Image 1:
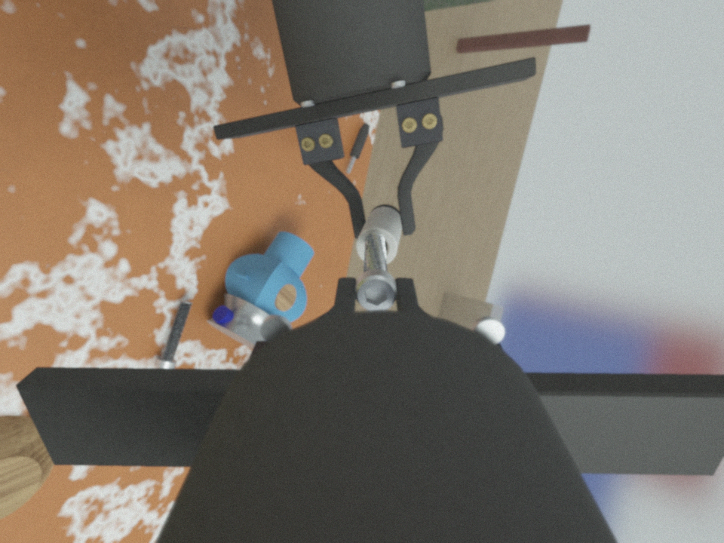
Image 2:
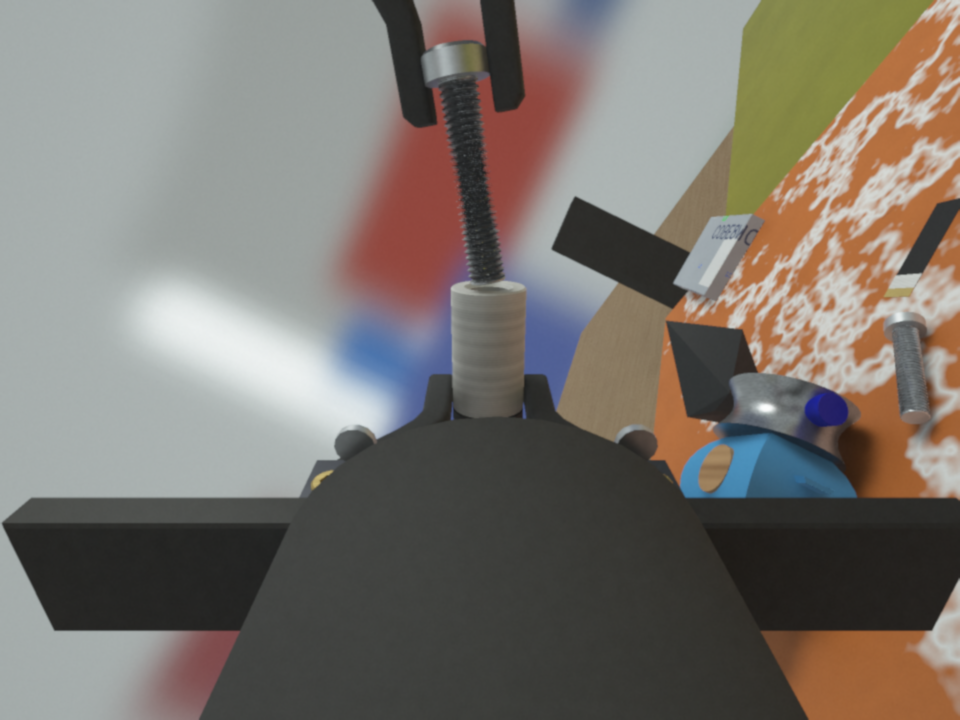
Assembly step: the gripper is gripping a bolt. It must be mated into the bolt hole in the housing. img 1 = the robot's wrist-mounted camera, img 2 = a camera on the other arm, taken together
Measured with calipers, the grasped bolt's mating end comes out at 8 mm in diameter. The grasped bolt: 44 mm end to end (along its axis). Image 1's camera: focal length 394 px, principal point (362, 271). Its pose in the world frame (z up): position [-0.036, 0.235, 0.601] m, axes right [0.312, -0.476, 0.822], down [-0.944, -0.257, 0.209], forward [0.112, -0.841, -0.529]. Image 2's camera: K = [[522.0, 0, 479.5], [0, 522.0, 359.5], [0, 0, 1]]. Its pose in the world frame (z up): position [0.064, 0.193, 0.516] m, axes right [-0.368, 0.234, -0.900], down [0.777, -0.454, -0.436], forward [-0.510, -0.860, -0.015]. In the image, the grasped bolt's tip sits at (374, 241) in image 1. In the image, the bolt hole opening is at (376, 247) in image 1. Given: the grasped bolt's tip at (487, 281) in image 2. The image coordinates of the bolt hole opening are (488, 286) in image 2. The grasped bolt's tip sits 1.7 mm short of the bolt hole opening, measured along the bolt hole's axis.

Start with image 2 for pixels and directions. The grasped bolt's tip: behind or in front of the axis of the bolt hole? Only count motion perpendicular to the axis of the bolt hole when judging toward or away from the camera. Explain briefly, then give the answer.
Image 2: leading end at (487, 281), bolt hole at (488, 286)
Image 1: leading end at (374, 241), bolt hole at (376, 247)
Let g be the gap along the axis, d the offset away from image 2's camera, and s the offset to the right in image 2
s ≈ -0.2 mm
In image 2 it looks 1.1 mm out along the axis: 0.98 g + 0.18 d = 1.1
In image 1 it looks -2.1 mm out along the axis: 0.42 g + 0.81 d + 0.42 s = -2.1
Solving: g = 1.7 mm, d = -3.4 mm
Final answer: in front
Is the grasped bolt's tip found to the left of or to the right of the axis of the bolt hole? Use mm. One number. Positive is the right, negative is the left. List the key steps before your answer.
Leading end at (487, 281), bolt hole at (488, 286)
Gap along the axis ≈ 1.7 mm
Pushed straight in, it lands at (487, 289)
Its miss has a component of 0.9 px to the left
Scale that way ≈ 4.62 px/mm
Offset = 0.9 / 4.62 = 0.2 mm
Final answer: -0.2
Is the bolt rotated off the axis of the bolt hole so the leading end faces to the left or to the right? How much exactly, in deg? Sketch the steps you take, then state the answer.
Leading end at (487, 281)
30 mm back along its center line: (464, 129)
If it were straight, that would be at (488, 127)
The difference has a component of 23.7 px to the left
At about 5.15 px/mm, that's 23.7 / 5.15 = 4.6 mm
Its tail end leans asin(4.6 / 30) = 9° that way, so its leading end points to the right
Final answer: 9° right
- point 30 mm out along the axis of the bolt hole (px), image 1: (363, 283)
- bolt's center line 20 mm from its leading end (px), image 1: (375, 262)
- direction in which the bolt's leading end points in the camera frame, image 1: [0.02, -0.43, 0.90]
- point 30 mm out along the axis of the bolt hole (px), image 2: (489, 138)
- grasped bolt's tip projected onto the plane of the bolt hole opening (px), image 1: (375, 239)
